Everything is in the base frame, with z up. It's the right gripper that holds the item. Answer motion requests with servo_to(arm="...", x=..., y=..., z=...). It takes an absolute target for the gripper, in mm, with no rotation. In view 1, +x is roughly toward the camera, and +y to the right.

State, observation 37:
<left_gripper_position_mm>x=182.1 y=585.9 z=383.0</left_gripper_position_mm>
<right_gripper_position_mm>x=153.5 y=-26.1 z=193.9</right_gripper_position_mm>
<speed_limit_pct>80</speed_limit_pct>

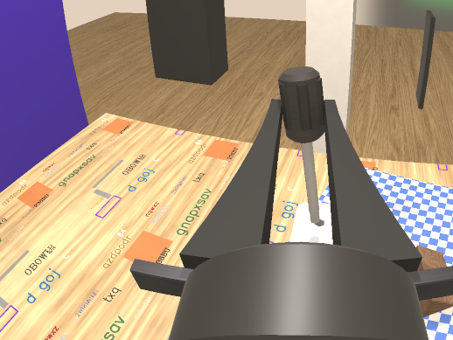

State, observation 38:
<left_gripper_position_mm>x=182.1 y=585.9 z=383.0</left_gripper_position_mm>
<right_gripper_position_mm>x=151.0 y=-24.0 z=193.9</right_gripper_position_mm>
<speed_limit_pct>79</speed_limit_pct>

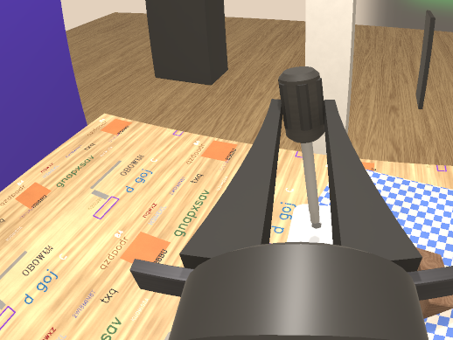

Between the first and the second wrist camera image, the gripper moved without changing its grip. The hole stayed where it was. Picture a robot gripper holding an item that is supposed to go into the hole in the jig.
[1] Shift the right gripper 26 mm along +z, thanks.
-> servo_to(arm="right", x=151.0, y=-24.0, z=219.9)
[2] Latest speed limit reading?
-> 79%
